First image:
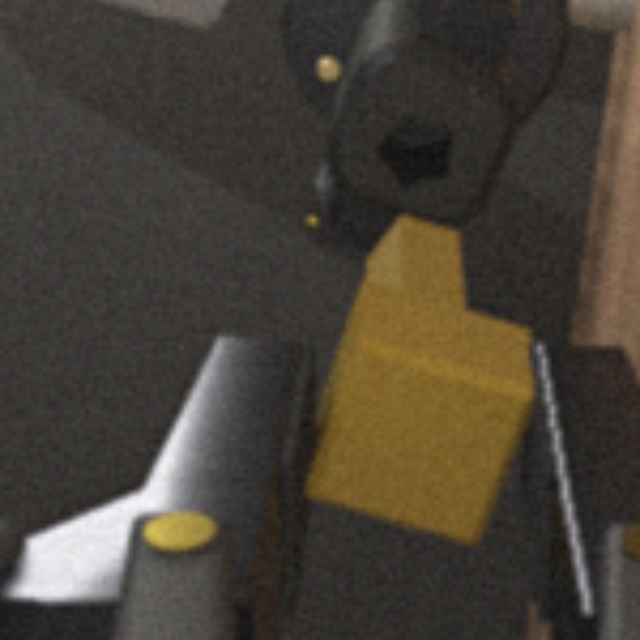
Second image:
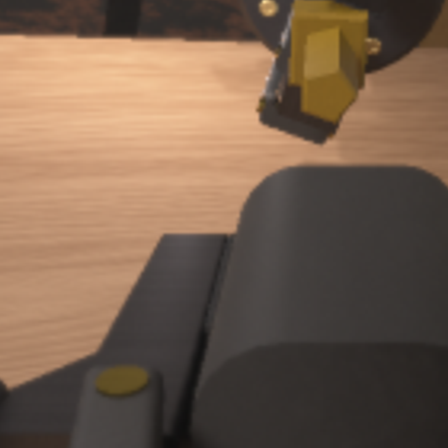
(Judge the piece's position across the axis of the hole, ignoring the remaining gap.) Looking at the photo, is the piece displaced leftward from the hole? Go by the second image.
Yes
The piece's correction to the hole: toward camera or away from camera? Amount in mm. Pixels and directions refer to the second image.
Away from camera, 2 mm.
